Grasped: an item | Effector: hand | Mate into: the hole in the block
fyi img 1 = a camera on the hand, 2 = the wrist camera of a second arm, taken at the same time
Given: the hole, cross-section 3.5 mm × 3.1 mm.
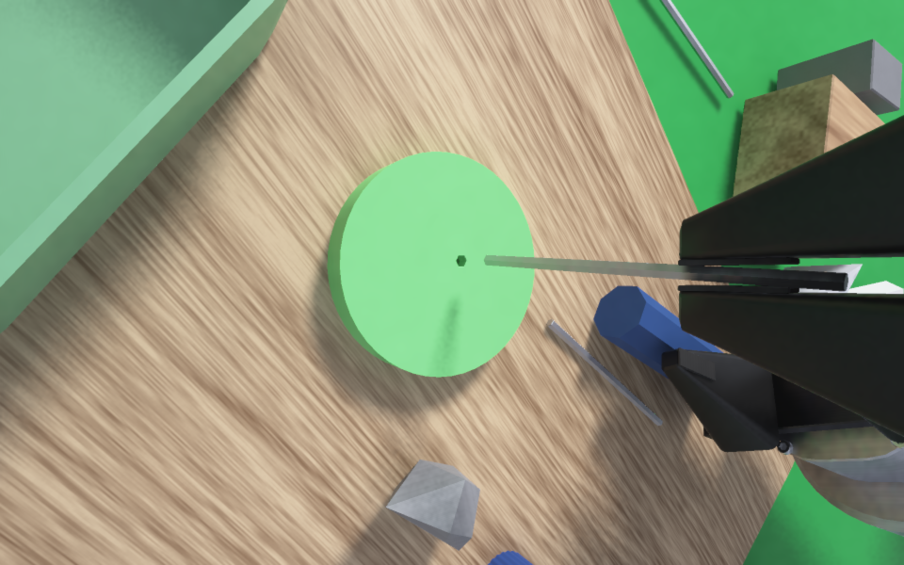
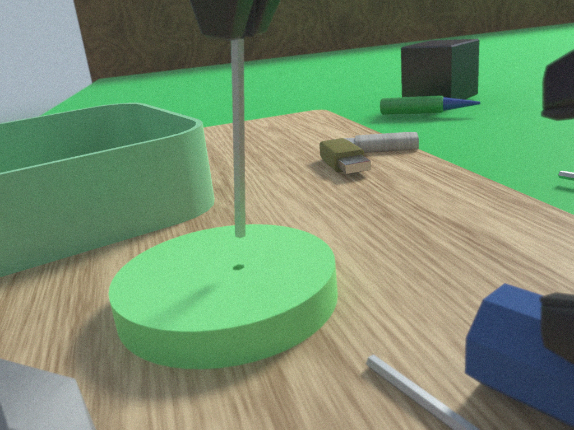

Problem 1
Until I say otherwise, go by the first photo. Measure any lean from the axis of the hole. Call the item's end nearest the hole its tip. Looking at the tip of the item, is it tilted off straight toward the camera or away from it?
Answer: Toward
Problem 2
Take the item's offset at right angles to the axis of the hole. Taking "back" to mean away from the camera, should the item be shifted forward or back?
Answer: forward
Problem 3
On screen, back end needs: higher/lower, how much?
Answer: Higher, 4°
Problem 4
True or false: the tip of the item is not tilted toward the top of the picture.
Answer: False
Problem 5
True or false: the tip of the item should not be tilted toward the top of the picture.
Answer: True
